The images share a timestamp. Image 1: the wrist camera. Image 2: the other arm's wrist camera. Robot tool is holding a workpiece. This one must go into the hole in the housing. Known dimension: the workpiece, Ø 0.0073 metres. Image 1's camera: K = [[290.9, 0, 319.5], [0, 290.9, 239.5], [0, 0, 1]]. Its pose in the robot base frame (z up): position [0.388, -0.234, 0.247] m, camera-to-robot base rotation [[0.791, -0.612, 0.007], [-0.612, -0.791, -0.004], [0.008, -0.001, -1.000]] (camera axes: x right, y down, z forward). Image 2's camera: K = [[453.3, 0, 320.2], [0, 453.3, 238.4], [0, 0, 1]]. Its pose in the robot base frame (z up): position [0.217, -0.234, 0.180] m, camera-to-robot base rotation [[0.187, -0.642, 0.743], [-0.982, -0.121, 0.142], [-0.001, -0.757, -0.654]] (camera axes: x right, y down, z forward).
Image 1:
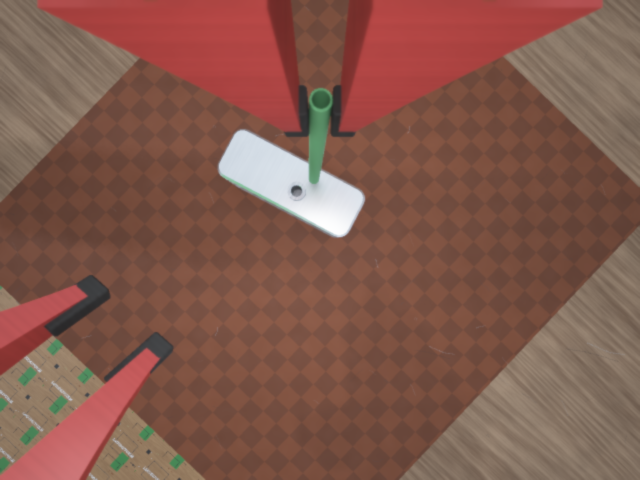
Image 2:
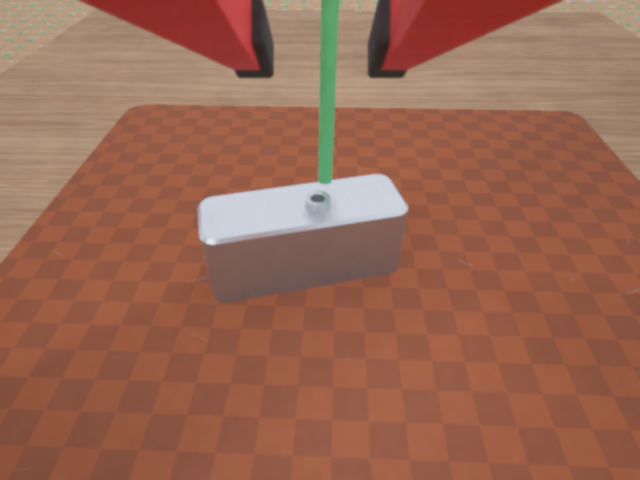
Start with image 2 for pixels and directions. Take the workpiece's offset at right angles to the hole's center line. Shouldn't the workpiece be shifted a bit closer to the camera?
Yes

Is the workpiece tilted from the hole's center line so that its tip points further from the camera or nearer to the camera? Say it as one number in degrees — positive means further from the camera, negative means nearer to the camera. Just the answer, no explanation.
-1
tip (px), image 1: x=313, y=178
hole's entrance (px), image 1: x=296, y=190
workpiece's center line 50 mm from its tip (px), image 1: x=315, y=157
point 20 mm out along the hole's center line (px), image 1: x=294, y=185
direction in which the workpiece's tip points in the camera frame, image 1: [-0.04, 0.01, 1.00]
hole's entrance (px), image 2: x=317, y=197
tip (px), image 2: x=324, y=180
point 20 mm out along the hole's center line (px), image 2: x=317, y=162
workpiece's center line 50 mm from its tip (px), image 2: x=327, y=85
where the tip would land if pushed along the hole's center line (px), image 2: x=324, y=182
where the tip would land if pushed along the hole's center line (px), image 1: x=313, y=179

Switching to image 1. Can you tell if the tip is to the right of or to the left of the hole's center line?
right

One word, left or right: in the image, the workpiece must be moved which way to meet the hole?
left
